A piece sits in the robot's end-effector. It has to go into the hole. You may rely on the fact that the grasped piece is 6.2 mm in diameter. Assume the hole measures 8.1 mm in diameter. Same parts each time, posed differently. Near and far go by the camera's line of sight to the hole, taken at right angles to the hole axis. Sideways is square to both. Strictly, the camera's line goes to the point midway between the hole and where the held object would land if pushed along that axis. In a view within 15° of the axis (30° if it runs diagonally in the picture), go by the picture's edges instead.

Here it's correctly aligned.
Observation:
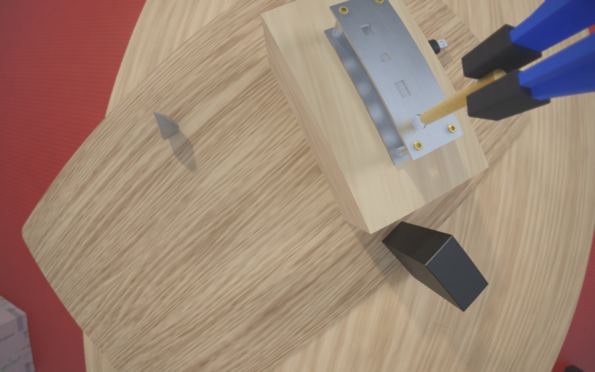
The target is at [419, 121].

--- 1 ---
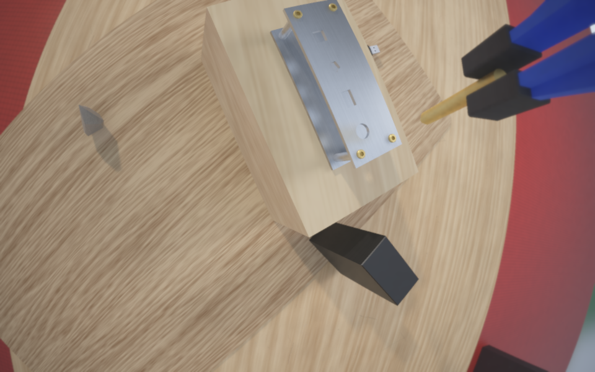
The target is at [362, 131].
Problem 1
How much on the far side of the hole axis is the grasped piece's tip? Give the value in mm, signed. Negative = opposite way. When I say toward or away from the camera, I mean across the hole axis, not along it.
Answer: 19.4

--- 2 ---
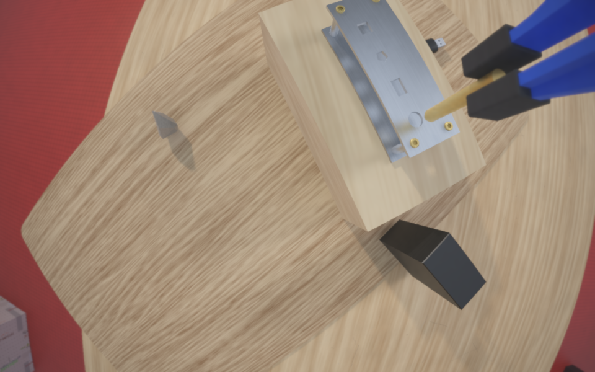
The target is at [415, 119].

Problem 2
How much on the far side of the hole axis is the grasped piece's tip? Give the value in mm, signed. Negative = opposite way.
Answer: 3.4

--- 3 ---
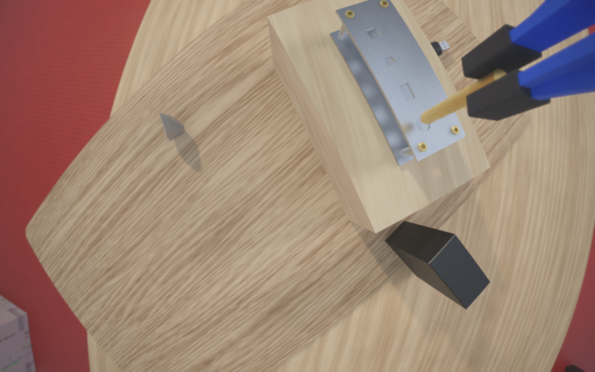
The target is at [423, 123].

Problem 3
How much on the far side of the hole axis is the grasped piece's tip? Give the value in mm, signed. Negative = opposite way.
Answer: -3.4

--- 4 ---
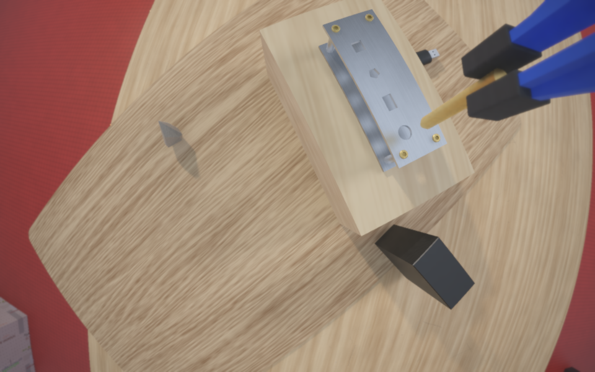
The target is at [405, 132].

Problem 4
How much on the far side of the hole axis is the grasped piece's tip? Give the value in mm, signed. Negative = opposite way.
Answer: 1.7
